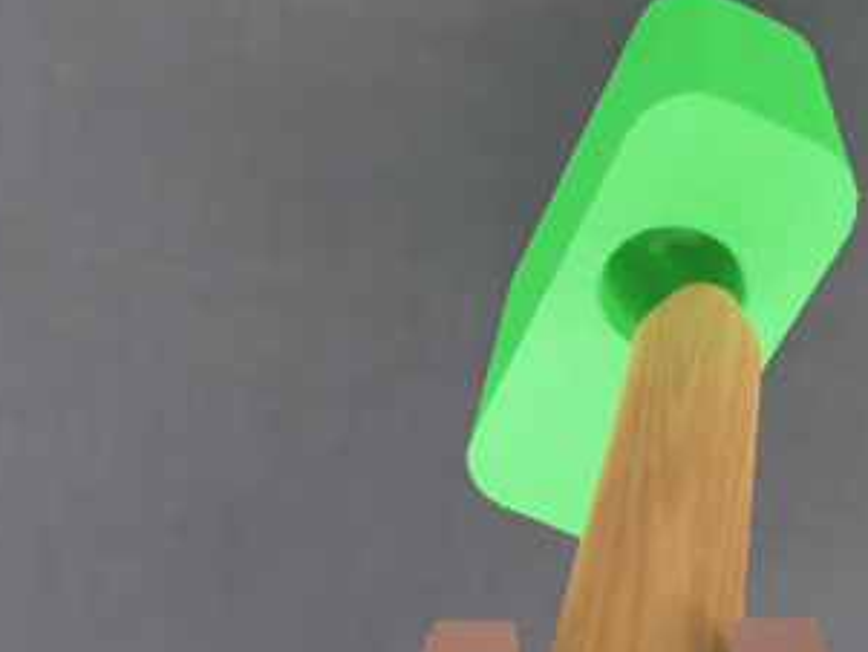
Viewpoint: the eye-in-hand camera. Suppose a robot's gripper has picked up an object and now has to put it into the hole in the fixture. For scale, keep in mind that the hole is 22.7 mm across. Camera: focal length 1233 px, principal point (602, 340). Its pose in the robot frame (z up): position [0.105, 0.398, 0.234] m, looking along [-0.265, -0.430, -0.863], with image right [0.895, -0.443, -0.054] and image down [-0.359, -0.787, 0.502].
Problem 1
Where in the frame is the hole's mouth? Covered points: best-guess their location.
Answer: (671, 294)

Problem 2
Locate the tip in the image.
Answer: (702, 318)

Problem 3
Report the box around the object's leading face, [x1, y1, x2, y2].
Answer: [663, 283, 741, 351]

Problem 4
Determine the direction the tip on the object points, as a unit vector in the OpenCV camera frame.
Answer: [0.15, -0.50, 0.85]

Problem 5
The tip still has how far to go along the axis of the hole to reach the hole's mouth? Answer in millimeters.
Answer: 9 mm

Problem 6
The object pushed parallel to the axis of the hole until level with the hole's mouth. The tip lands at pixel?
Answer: (701, 289)

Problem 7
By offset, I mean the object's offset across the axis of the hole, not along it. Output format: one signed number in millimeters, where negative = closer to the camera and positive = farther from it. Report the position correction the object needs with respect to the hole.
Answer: 1

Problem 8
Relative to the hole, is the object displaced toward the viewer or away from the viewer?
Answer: Toward the viewer

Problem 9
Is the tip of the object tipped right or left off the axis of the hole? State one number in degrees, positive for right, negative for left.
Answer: 5

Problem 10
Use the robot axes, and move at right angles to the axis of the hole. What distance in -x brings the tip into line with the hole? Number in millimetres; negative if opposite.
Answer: 5

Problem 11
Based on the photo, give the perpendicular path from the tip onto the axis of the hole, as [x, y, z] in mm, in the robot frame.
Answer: [-4.5, 1.1, 0.0]

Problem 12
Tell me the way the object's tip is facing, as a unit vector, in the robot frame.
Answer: [0.09, -0.04, -1.00]
